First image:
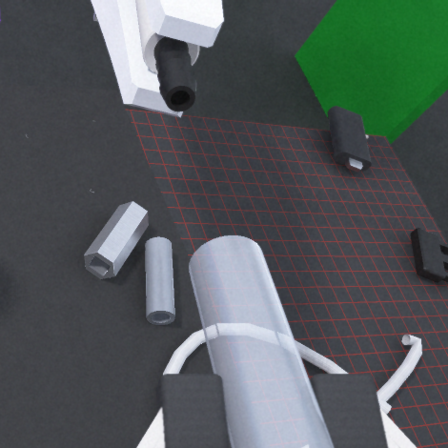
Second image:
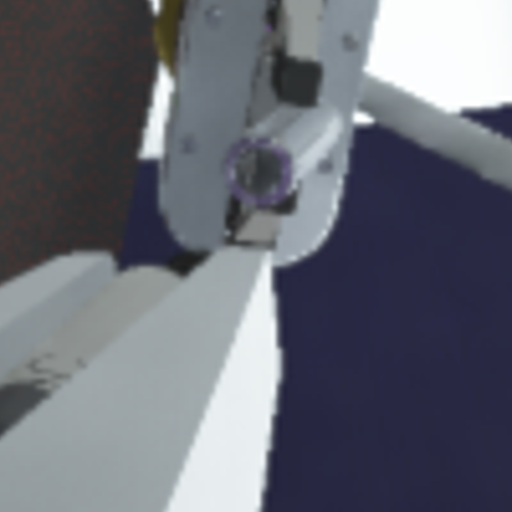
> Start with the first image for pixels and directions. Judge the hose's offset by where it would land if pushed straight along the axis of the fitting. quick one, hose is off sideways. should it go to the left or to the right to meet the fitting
to the left
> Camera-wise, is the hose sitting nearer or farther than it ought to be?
farther
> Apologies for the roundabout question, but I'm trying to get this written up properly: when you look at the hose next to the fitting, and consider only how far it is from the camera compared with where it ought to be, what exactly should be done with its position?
Move it closer to the camera
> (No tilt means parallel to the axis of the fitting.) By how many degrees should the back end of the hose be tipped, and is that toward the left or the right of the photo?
3°, toward the left.
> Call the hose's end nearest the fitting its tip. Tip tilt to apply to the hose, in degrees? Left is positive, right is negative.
-3°
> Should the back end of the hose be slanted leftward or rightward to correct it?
It should be slanted leftward.
